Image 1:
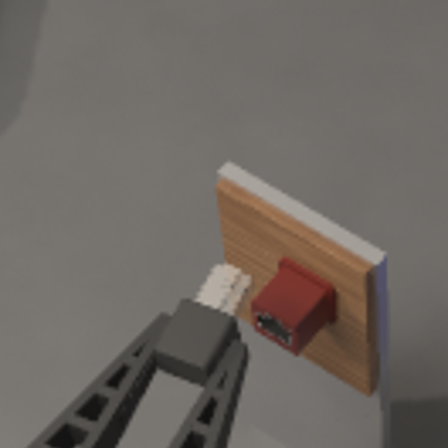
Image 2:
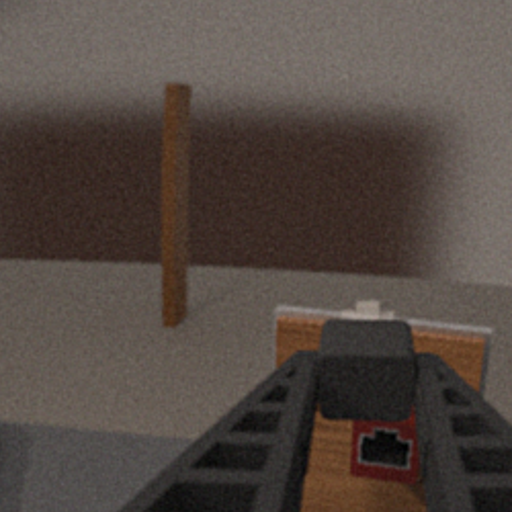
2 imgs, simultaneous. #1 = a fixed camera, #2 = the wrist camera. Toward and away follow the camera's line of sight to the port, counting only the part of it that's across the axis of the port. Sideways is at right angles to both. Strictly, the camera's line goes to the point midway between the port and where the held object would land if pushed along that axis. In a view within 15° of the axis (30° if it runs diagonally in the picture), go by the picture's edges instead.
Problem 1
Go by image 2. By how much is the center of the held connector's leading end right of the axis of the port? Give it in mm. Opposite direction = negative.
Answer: -17.2
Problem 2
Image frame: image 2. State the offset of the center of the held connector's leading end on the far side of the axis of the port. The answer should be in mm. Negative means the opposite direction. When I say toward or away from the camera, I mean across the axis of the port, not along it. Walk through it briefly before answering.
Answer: Image 2: tip at [367, 324], port at [384, 451]
Image 1: tip at [236, 275], port at [274, 329]
Let g be the gap along the axis, d the offset away from image 2's camera, and s the offset to the right in image 2
s ≈ -17.2 mm
In image 2 it looks -24.8 mm out along the axis: 0.45 g + 0.89 d + 0.1 s = -24.8
In image 1 it looks -4.2 mm out along the axis: 0.91 g + 0.4 d - 0.02 s = -4.2
Solving: g = 8.2 mm, d = -30.1 mm
Final answer: -30.1
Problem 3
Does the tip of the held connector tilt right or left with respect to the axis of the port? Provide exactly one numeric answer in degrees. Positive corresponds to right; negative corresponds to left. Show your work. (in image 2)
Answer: Tip at [367, 324]
30 mm back along its center line: [366, 380]
If it were straight, that would be at [336, 366]
The difference has a component of 33.1 px right
At about 5.49 px/mm, that's 33.1 / 5.49 = 6.0 mm
Its tail end leans asin(6.0 / 30) = 12° that way, so its tip points left
Final answer: -12
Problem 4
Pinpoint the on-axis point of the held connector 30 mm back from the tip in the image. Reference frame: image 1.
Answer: [188, 359]
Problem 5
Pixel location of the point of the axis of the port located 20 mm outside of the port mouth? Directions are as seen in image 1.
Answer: [233, 374]
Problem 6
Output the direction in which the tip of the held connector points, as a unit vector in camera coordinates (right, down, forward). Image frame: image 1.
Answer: [0.43, -0.81, 0.39]
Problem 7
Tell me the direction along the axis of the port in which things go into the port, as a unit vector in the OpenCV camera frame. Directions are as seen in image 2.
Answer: [0.16, -0.31, 0.94]
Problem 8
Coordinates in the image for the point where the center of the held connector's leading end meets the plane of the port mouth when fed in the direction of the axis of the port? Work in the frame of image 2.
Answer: [374, 314]
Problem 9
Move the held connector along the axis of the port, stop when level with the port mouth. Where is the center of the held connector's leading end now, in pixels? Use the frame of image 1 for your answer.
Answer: [254, 255]
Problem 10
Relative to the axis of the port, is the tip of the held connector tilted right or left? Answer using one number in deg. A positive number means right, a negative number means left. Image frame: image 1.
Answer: -12
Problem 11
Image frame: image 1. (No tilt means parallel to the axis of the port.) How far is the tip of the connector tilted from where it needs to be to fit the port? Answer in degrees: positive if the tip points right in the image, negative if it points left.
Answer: -12°
